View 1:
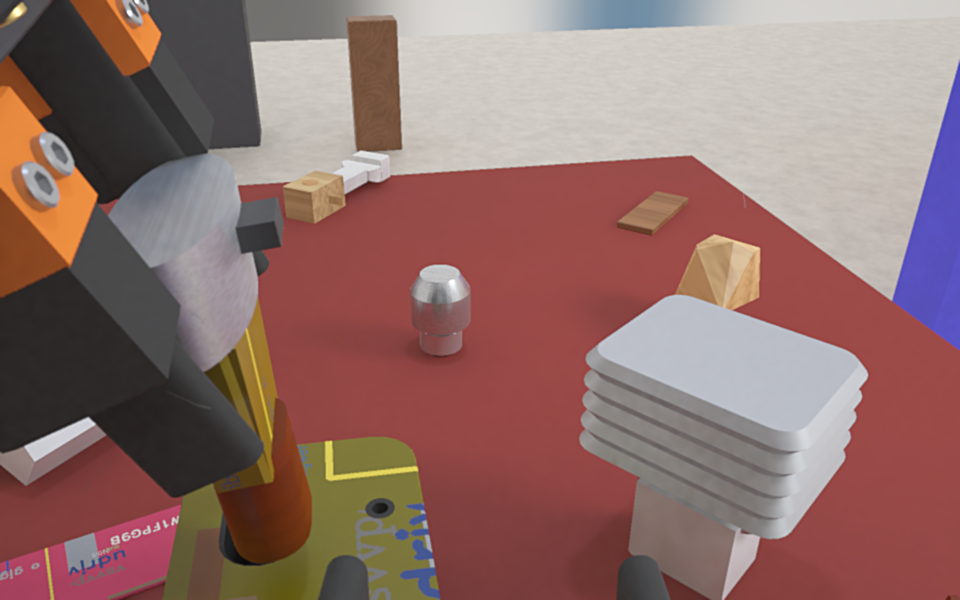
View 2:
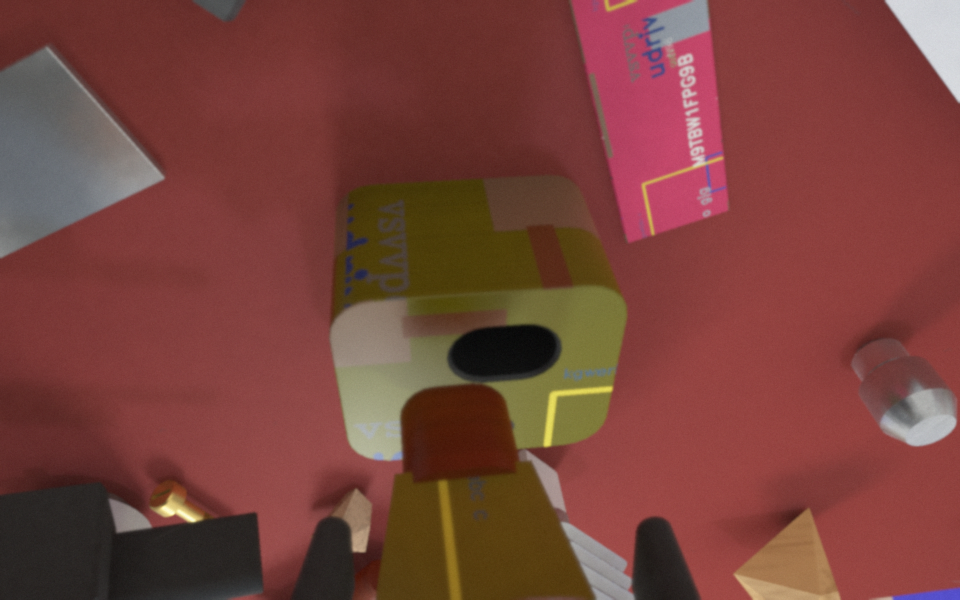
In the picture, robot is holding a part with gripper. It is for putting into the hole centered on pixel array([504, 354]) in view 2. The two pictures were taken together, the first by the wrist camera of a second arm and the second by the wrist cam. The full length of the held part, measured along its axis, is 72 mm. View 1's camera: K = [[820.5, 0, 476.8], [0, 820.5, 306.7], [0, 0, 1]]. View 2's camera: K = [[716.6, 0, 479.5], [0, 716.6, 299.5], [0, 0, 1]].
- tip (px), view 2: (453, 410)

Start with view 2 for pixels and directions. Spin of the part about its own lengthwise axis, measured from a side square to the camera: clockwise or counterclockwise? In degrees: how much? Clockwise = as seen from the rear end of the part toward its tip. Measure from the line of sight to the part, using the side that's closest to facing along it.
clockwise, 5 degrees
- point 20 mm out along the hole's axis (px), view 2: (518, 423)

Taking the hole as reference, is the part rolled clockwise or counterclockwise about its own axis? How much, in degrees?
0 degrees
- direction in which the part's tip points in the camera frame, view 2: [-0.13, -0.57, 0.81]
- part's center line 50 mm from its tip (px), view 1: (209, 317)
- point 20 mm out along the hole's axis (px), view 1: (251, 453)

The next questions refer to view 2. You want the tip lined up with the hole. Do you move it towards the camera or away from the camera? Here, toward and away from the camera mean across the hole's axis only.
towards
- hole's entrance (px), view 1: (262, 522)
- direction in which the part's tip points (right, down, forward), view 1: [0.12, 0.87, 0.49]

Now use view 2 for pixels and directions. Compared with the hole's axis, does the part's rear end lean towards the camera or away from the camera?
towards
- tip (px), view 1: (275, 522)

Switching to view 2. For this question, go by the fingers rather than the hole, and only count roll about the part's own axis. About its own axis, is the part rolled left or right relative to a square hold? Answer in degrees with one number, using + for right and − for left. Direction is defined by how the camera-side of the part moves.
0
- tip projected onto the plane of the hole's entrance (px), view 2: (449, 372)

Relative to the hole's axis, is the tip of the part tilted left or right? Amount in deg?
left, 1 degree

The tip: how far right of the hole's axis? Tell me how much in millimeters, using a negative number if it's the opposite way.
-13.4

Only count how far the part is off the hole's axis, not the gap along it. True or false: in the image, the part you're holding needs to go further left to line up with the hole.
False
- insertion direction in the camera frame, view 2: [-0.12, -0.67, 0.74]
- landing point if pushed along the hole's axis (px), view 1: (281, 561)
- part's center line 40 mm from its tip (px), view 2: (476, 567)
